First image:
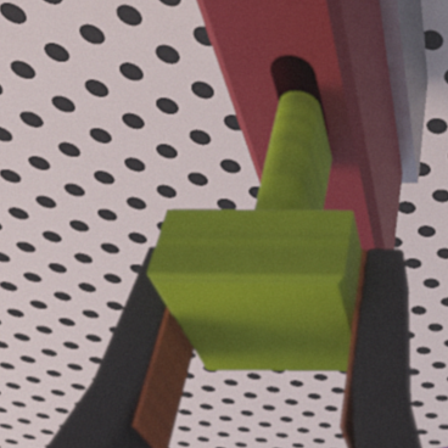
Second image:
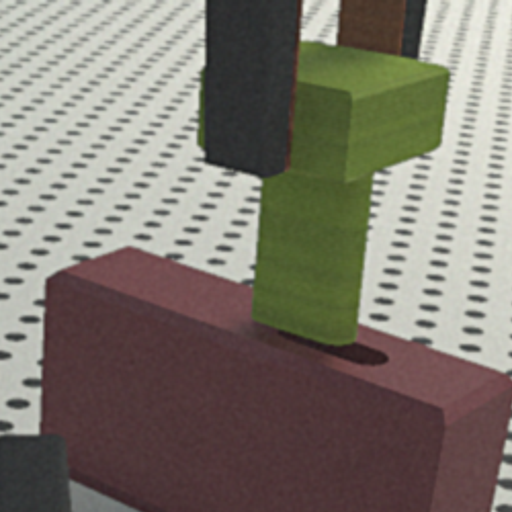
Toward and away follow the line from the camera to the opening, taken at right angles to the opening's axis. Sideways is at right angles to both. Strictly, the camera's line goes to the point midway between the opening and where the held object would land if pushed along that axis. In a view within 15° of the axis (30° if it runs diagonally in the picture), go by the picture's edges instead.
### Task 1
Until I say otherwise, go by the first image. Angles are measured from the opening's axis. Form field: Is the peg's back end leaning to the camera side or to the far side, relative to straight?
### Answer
The back end leans 2° to the far side.
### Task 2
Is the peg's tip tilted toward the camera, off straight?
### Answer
Yes.
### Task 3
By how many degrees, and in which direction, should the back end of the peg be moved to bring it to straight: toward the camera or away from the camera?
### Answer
2°, toward the camera
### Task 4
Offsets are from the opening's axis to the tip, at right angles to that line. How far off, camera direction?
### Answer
5.5 mm too far from the camera.
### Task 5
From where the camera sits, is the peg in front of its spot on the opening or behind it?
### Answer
behind
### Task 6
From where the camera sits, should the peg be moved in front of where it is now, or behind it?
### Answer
in front
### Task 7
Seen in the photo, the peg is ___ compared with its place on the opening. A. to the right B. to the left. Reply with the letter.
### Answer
A
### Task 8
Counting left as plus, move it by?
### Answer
2.2 mm
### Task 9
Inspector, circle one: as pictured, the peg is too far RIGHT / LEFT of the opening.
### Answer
Right
